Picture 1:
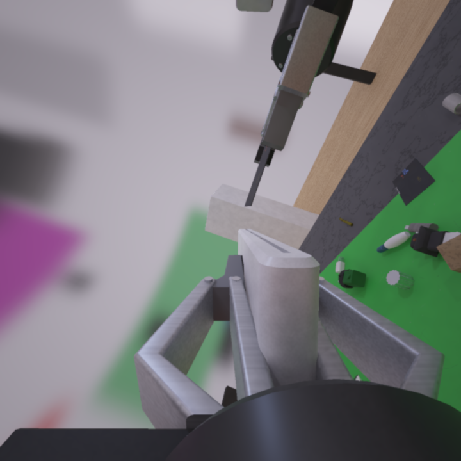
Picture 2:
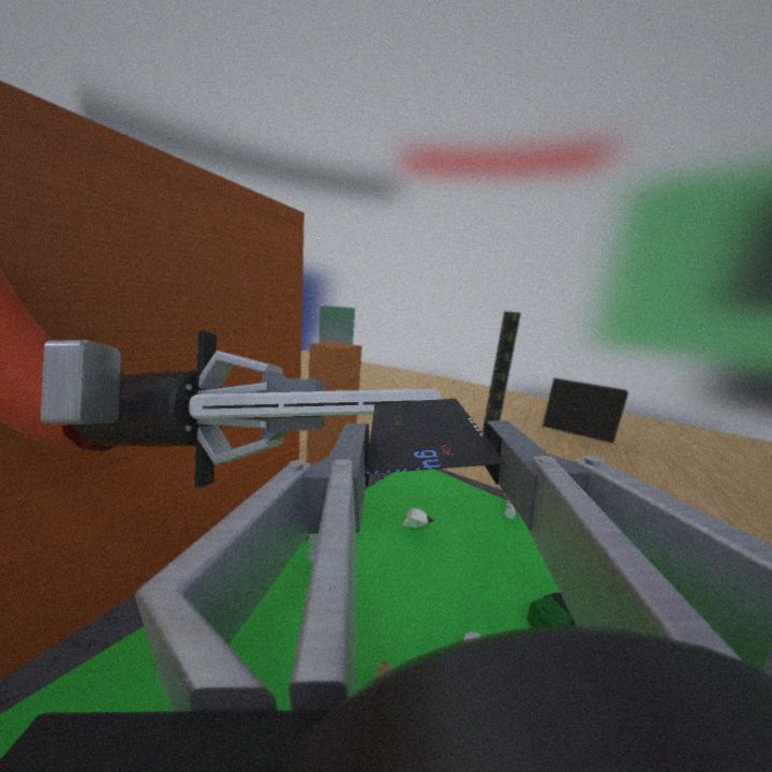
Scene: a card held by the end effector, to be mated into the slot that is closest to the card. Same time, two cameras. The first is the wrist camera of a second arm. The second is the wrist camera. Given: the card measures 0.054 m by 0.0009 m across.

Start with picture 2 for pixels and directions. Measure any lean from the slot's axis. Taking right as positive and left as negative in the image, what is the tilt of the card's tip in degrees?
2°
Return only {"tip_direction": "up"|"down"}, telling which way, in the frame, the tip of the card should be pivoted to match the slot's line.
{"tip_direction": "down"}
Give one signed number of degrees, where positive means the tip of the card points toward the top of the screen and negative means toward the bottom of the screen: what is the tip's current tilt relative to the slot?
19
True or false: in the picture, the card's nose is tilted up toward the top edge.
True
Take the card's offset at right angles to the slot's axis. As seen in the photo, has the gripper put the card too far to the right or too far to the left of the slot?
It has put it too far to the right.
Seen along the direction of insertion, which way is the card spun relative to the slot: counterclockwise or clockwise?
It's spun counterclockwise.
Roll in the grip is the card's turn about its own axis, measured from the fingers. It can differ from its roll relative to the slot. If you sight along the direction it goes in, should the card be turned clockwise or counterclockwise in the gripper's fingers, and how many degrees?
Clockwise, 4 degrees
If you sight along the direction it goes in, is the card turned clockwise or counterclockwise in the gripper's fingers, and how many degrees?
Counterclockwise, 4 degrees
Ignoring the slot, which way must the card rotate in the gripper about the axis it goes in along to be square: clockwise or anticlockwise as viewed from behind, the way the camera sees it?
clockwise
